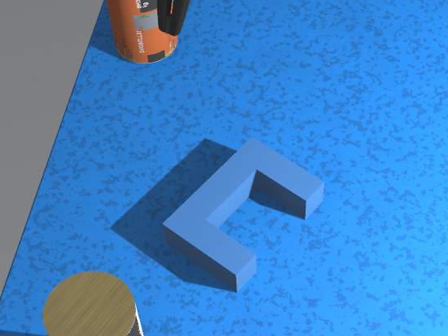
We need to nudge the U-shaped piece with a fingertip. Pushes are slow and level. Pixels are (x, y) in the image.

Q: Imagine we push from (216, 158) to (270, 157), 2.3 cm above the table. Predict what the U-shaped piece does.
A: It slides, and turns clockwise by about 20° (seen from above).
